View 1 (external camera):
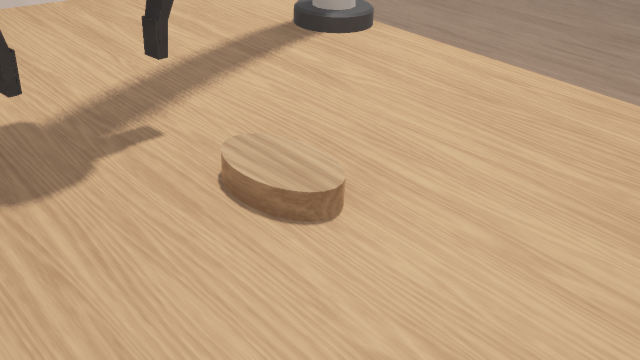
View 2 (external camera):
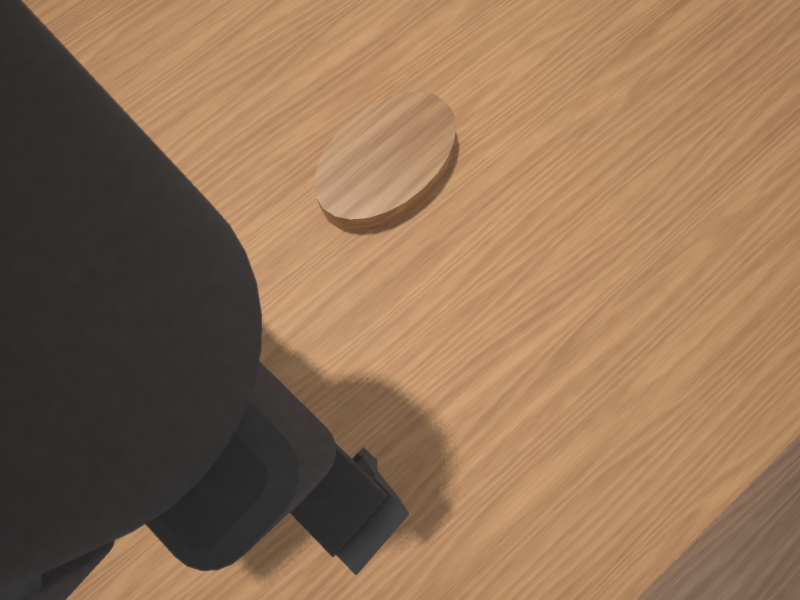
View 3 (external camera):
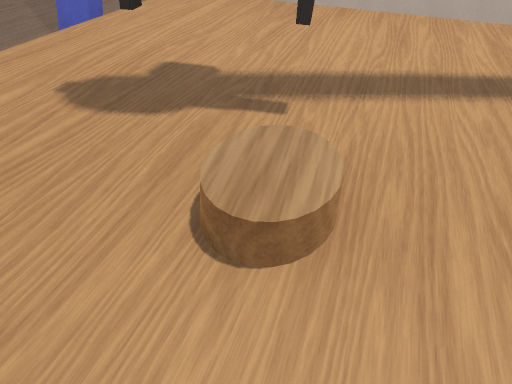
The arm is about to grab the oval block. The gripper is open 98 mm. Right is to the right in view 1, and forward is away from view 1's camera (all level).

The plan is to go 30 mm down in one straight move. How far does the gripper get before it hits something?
All the way
